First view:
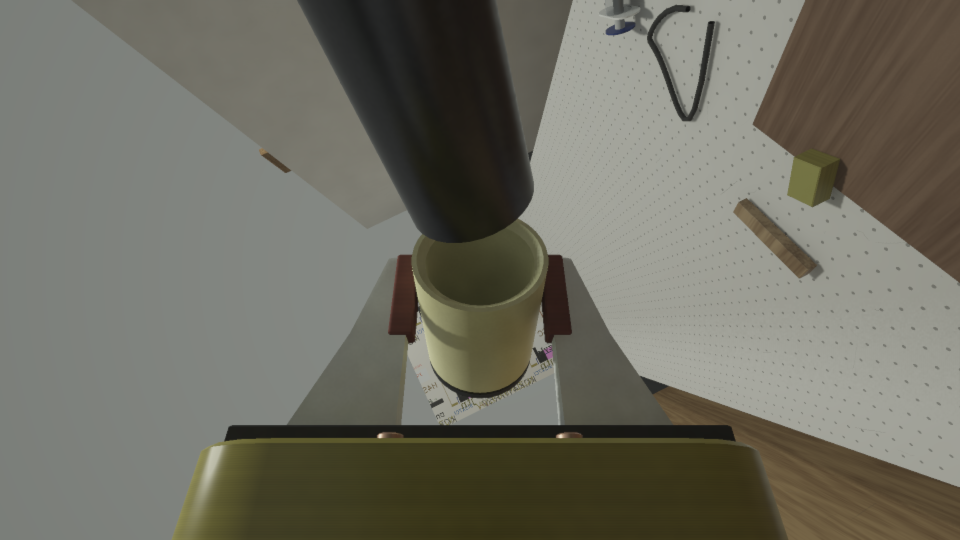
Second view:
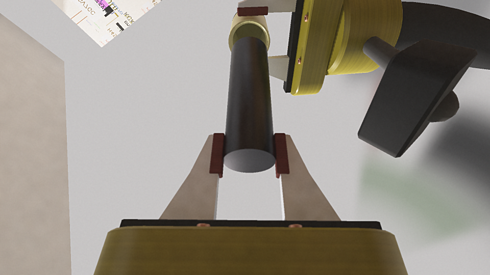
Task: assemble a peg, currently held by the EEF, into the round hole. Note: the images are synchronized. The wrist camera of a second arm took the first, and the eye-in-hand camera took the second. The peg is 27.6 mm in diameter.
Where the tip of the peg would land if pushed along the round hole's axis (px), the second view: (249, 44)
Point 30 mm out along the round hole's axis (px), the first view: (479, 153)
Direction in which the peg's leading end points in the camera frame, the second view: [0.01, -0.83, 0.55]
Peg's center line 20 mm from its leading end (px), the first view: (441, 113)
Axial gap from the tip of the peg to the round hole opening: 19 mm

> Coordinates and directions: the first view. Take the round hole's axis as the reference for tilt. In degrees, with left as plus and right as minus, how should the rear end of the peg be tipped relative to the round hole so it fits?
-15°

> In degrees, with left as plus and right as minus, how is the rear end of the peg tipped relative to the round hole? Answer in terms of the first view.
+15°
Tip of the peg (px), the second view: (249, 53)
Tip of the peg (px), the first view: (471, 196)
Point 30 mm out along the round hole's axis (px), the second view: (249, 56)
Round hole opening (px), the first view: (479, 255)

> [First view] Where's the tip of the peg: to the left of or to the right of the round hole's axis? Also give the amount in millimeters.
2 mm left

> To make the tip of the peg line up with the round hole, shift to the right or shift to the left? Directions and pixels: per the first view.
Right
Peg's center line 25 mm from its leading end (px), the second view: (249, 75)
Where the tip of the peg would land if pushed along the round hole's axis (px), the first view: (472, 255)

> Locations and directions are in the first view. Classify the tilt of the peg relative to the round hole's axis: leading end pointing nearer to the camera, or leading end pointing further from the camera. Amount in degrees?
1 degree nearer
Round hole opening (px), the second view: (249, 42)
